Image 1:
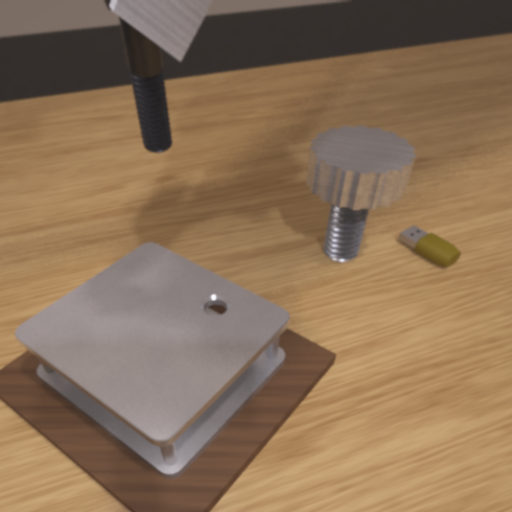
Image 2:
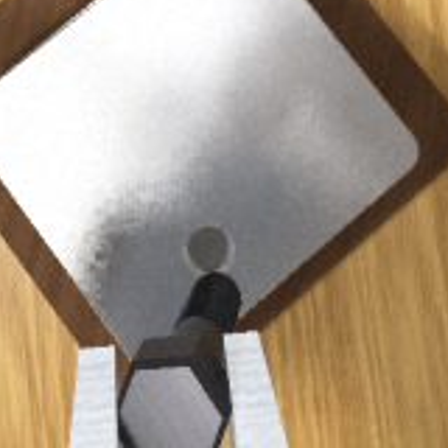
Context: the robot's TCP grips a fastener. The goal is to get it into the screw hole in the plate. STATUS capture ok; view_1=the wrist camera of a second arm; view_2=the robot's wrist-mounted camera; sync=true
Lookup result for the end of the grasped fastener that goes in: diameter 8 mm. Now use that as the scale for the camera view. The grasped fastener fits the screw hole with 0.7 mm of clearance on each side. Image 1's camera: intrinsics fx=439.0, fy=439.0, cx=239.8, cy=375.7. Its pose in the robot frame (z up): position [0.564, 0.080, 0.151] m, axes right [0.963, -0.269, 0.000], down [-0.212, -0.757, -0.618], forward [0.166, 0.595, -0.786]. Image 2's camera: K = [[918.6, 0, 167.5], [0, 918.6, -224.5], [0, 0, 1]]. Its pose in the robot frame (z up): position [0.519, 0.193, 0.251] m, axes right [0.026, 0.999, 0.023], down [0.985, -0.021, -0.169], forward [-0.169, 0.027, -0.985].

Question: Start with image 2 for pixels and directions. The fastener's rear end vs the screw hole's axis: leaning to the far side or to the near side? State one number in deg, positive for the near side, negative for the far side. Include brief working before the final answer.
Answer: Tip at (216,297)
30 mm back along its center line: (183,382)
If it were straight, that would be at (235,392)
The difference has a component of 19.0 px to the near side
At about 8.85 px/mm, that's 19.0 / 8.85 = 2.1 mm
Its rear end leans asin(2.1 / 30) = 4° that way, so its tip points to the far side
Answer: +4
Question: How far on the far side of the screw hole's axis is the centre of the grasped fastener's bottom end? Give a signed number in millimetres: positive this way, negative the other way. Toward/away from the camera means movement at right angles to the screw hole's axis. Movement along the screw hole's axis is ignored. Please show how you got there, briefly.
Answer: Image 2: tip at (216,297), screw hole at (209,250)
Image 1: tip at (158,144), screw hole at (215,305)
Let g be the gap along the axis, d the offset away from image 2's camera, and s the offset to the right in image 2
s ≈ -0.3 mm
In image 2 it looks 6.6 mm out along the axis: 0.31 g + 0.95 d = 6.6
In image 1 it looks 43.4 mm out along the axis: 0.74 g + 0.25 d + 0.63 s = 43.4
Solving: g = 63.6 mm, d = -13.8 mm
Answer: -13.8
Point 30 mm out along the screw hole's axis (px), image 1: (211,238)
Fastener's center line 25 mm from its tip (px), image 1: (141,38)
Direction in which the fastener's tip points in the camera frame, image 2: [0.19, 0.20, 0.96]
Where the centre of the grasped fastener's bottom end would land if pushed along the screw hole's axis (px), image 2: (195,186)
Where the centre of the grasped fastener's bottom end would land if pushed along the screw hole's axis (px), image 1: (182,316)
